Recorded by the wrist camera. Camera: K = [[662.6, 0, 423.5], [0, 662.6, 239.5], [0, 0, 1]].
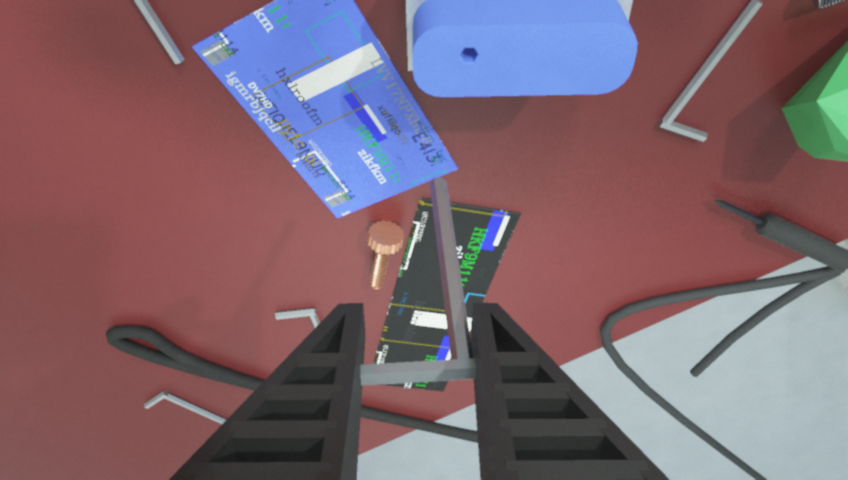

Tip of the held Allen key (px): (438, 182)
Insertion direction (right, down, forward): [-0.01, -0.71, 0.71]
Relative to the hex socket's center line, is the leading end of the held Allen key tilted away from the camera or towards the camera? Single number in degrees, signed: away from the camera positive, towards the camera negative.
0
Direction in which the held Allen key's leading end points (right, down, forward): [-0.07, -0.70, 0.71]
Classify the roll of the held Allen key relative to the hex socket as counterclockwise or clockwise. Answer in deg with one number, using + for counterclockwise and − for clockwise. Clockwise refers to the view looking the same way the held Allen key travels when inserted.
-1
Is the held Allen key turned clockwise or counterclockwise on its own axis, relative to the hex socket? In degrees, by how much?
Clockwise, 1°
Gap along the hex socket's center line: 43.1 mm
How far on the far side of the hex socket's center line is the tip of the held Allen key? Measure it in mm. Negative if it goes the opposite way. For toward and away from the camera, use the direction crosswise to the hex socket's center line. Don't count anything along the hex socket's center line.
5.3
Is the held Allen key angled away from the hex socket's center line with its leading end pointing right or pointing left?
Left
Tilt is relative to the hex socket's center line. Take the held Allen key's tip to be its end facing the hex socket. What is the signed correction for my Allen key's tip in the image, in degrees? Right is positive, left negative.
3°
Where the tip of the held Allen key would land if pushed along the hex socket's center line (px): (433, 76)
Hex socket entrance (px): (469, 55)
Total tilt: 3°
